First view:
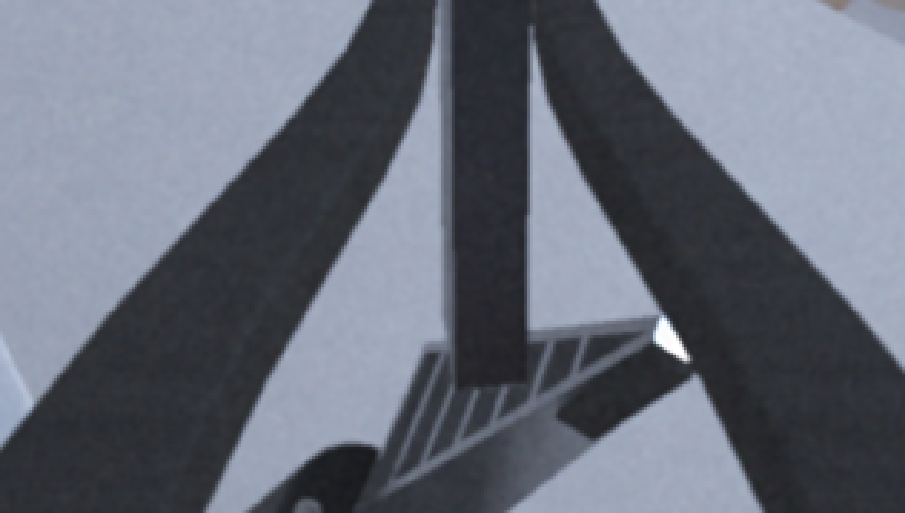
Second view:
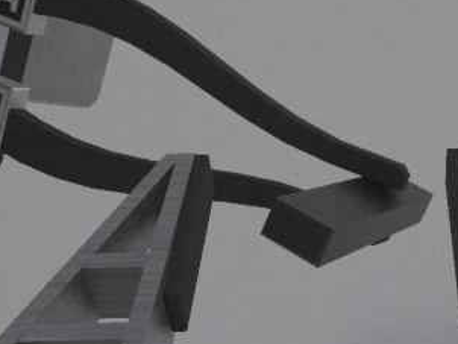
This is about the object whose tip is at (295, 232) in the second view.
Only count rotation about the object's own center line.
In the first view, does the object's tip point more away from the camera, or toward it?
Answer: away
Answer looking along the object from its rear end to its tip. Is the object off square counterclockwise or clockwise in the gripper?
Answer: counterclockwise
